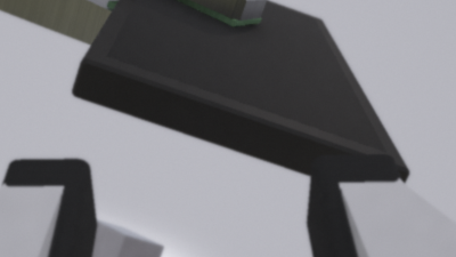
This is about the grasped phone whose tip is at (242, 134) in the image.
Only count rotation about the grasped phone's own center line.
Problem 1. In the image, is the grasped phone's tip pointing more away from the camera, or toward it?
toward
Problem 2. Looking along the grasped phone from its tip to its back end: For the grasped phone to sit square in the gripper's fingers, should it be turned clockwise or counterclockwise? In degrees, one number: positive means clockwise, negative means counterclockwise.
-1
